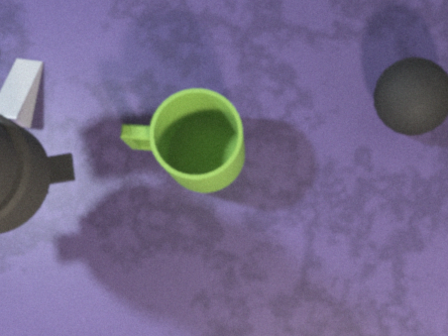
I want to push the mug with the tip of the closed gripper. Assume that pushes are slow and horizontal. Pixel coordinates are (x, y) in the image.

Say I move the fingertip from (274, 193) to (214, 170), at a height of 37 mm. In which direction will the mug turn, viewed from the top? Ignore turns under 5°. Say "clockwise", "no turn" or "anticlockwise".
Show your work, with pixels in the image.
In the image, it goes mostly left.
The center of mass is at (195, 144).
The push's line passes below the center of mass.
Pushing left, below the center of mass, turns it clockwise.
Answer: clockwise
